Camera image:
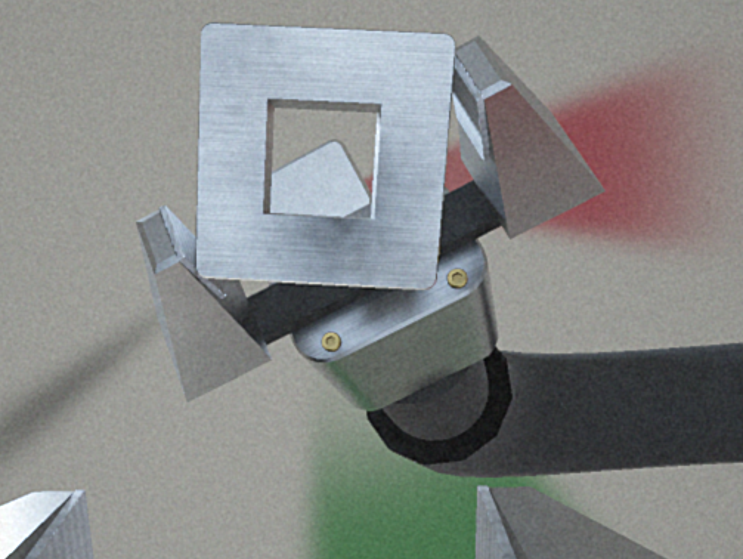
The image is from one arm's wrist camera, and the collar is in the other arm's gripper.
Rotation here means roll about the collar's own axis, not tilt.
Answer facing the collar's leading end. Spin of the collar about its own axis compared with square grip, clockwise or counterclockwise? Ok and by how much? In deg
clockwise, 30°
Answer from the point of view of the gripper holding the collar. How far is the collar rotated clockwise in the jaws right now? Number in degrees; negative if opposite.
-30
